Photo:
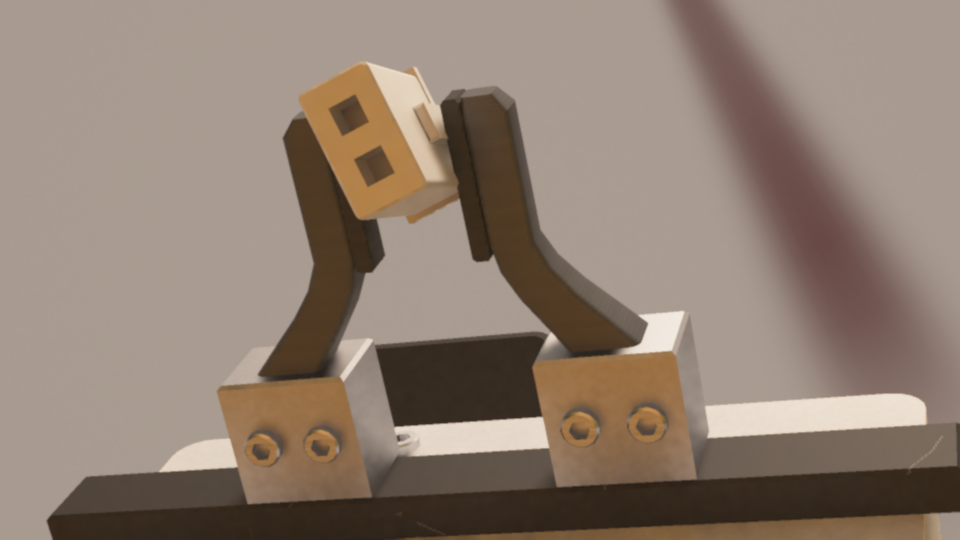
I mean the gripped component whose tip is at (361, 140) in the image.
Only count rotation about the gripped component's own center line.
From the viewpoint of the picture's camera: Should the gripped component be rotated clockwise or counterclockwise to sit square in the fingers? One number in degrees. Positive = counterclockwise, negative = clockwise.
-21.0
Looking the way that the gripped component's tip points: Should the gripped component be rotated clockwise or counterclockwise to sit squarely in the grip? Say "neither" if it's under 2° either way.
Counterclockwise
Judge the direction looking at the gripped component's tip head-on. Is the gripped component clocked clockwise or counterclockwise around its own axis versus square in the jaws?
Counterclockwise
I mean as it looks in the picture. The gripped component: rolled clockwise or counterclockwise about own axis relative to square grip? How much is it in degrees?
Counterclockwise, 21.0°
